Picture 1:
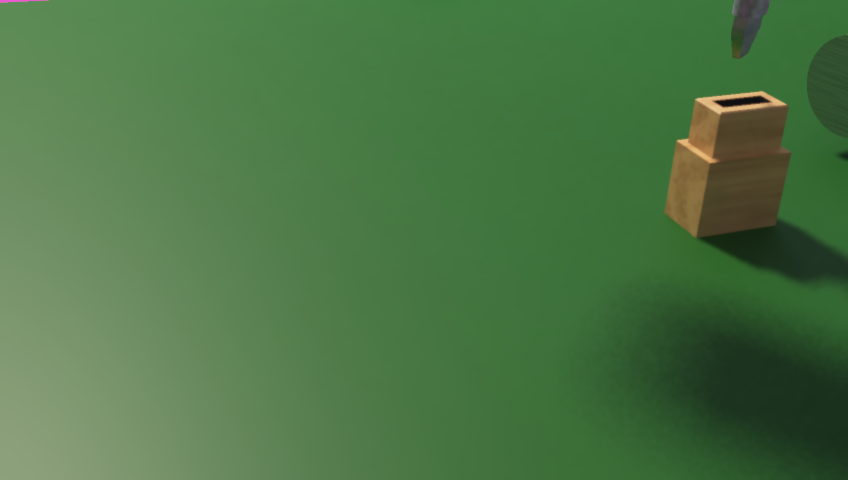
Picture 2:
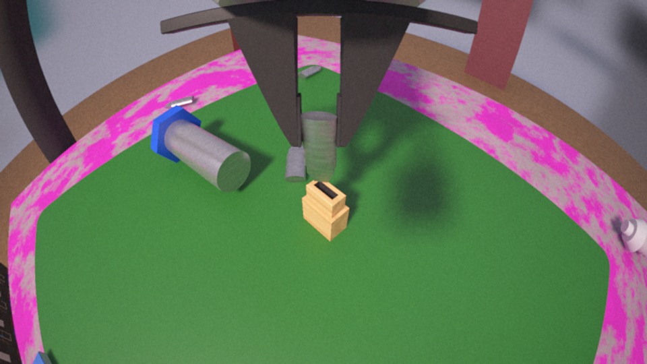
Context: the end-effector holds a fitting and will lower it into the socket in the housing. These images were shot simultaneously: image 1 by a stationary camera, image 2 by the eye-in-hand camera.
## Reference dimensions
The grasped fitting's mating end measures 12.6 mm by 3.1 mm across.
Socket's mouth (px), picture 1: (742, 101)
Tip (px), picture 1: (740, 55)
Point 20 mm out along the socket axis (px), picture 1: (758, 20)
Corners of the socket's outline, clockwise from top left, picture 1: (711, 100), (760, 95), (773, 102), (723, 107)
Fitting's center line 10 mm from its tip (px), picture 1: (749, 14)
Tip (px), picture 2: (321, 180)
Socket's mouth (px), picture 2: (325, 189)
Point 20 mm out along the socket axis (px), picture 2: (326, 162)
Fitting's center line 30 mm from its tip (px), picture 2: (318, 130)
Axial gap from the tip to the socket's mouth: 10.2 mm
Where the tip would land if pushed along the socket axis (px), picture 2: (320, 193)
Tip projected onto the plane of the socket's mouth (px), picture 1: (732, 96)

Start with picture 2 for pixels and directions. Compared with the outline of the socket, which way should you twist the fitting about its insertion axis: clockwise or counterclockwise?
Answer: Twist it clockwise.

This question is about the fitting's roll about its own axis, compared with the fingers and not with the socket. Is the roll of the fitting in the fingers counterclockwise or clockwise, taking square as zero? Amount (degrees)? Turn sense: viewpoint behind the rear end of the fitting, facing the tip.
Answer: Clockwise, 11°

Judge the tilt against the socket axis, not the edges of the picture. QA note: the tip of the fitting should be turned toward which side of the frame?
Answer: Left

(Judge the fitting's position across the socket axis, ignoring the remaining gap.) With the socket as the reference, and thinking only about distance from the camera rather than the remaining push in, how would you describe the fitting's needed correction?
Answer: Further from the camera

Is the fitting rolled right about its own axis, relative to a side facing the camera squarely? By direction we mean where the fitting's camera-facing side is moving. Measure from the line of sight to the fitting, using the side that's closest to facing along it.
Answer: No

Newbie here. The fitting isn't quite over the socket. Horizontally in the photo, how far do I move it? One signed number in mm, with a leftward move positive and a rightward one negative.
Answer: -2.5 mm

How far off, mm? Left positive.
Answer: 2.5 mm

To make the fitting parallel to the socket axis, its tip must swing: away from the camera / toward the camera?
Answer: Away

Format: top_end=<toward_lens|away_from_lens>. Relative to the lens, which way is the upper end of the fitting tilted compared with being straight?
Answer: top_end=away_from_lens

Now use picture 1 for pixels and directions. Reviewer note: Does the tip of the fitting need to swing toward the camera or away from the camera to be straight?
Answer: The tip needs to swing 2° away from the camera.
